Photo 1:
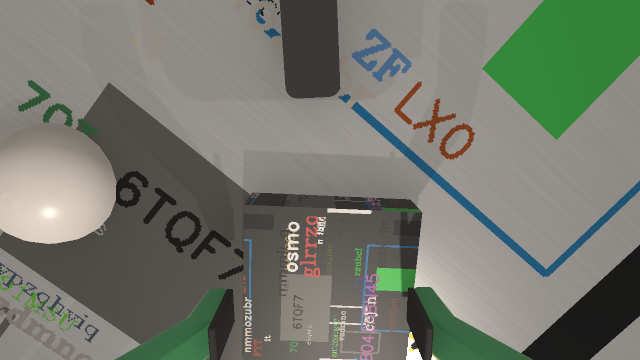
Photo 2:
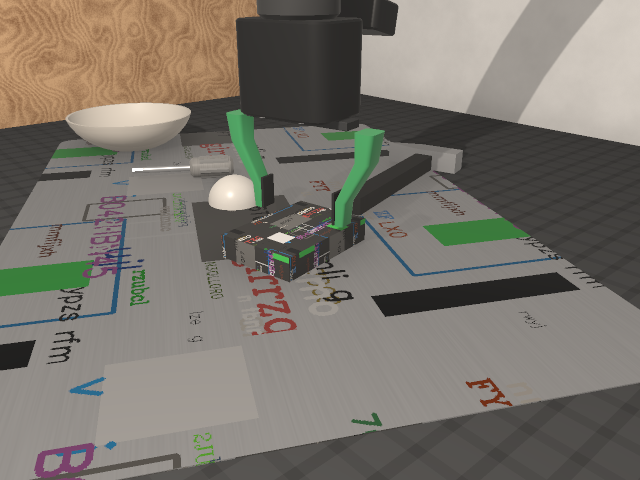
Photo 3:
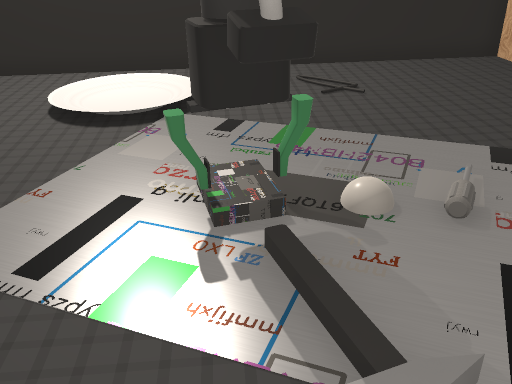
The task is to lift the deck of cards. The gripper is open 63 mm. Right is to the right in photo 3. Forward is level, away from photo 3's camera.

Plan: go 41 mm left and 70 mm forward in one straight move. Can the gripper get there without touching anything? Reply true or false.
true
